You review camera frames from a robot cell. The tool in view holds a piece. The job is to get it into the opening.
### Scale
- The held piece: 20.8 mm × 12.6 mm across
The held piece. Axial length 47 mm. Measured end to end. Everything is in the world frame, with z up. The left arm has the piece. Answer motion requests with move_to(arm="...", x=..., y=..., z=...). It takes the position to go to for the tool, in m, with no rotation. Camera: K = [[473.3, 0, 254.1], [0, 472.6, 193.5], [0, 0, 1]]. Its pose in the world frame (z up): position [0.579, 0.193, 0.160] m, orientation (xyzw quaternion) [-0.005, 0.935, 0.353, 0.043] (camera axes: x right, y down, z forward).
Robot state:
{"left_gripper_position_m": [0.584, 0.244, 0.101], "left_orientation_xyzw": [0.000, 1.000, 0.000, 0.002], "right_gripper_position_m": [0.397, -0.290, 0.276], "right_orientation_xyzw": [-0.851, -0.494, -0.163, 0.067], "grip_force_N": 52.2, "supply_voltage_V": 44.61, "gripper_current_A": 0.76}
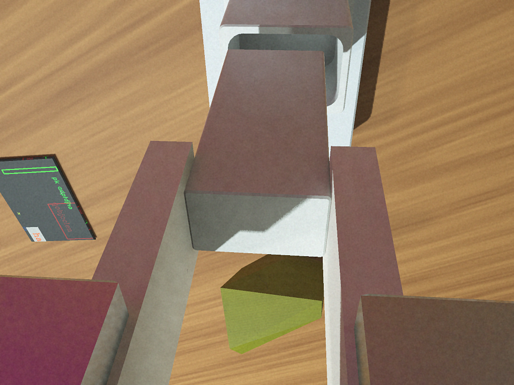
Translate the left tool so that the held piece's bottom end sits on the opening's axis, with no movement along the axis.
move_to(arm="left", x=0.582, y=0.249, z=0.101)
